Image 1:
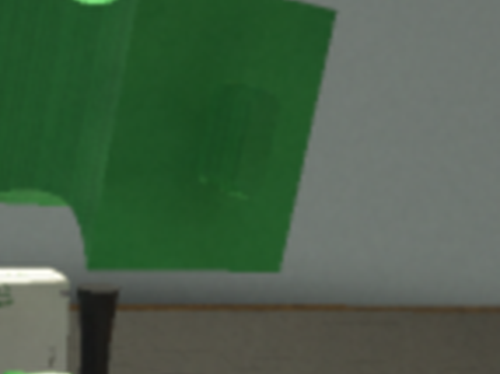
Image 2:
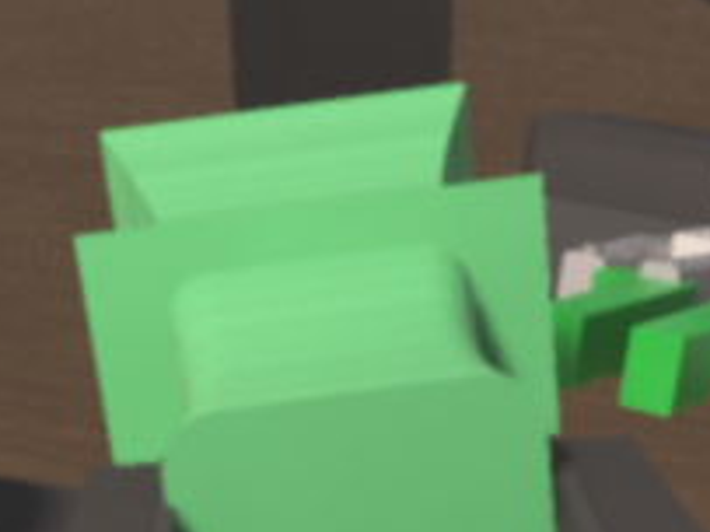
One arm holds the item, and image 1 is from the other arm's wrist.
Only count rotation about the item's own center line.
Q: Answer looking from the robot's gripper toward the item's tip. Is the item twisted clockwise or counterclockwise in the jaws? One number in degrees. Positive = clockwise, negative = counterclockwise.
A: -4
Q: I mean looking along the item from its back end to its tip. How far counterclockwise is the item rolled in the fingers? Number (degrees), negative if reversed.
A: +4
